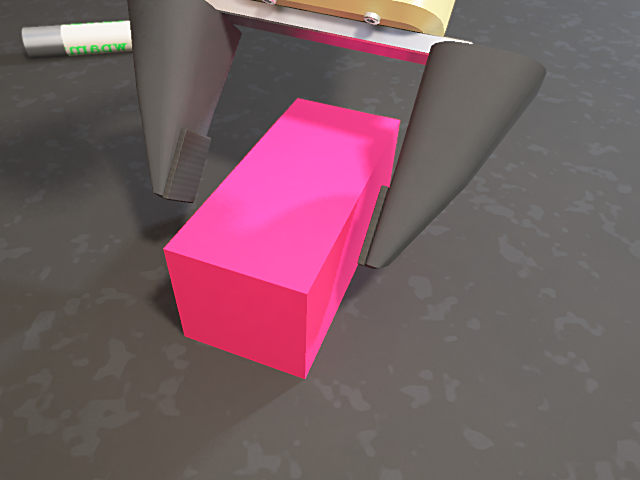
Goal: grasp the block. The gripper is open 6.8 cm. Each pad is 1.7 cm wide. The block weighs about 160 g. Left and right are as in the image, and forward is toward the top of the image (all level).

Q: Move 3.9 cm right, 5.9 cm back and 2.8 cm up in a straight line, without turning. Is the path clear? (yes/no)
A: no
